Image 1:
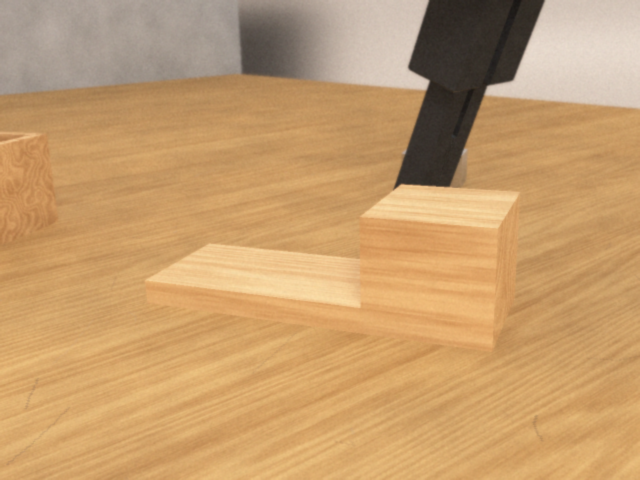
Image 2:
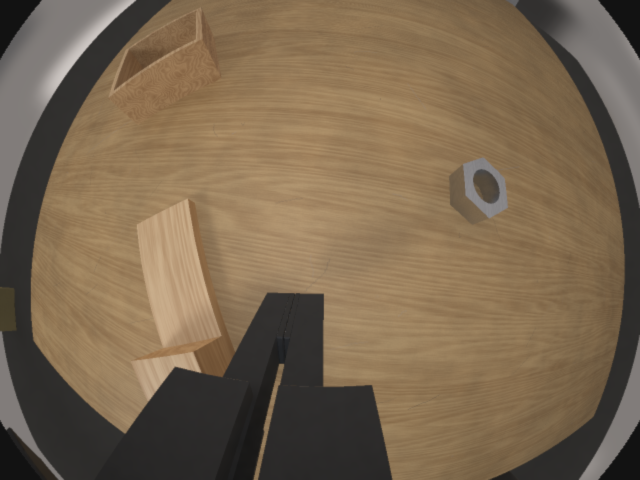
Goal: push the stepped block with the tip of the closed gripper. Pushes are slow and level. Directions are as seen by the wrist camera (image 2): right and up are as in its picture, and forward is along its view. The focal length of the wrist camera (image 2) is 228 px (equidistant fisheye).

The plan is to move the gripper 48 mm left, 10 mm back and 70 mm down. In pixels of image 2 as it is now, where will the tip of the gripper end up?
(218, 412)

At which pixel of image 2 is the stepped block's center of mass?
(185, 348)

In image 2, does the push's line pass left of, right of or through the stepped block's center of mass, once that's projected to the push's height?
Right of it

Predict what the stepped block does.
It slides, and turns clockwise by about 25° (seen from above).

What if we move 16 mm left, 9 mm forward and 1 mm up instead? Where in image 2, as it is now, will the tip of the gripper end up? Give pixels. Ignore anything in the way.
(267, 297)

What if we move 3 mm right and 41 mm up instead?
(300, 221)

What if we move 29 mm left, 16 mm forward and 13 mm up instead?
(248, 272)

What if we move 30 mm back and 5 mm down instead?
(287, 339)

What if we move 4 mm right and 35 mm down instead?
(304, 365)
